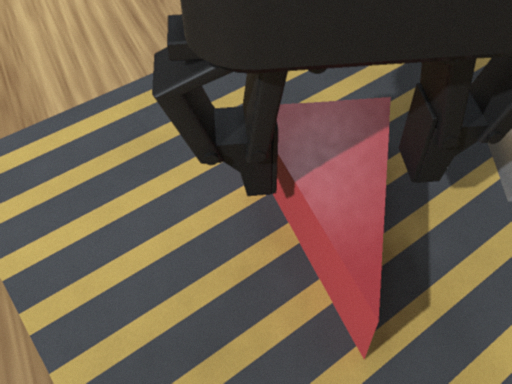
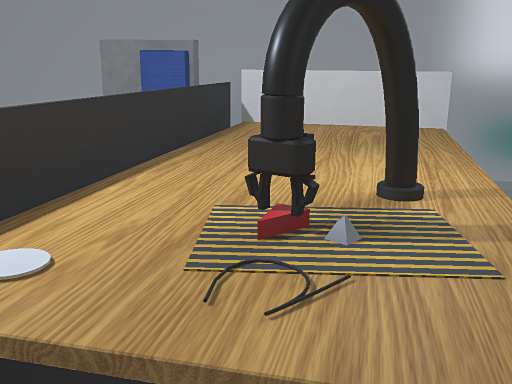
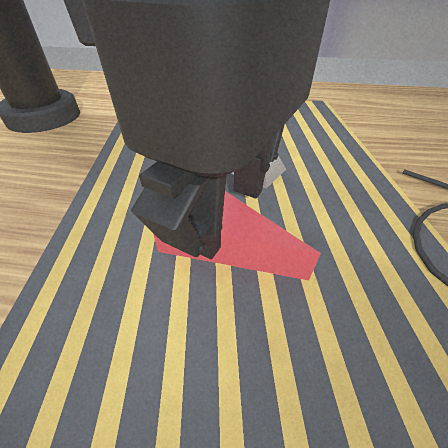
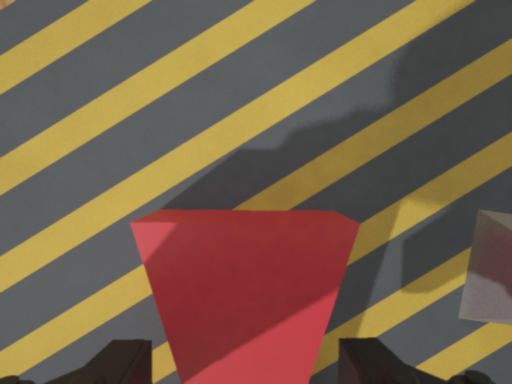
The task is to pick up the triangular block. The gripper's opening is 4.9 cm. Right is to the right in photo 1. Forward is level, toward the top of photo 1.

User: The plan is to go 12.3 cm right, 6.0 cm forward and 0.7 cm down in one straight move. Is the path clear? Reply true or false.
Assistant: false
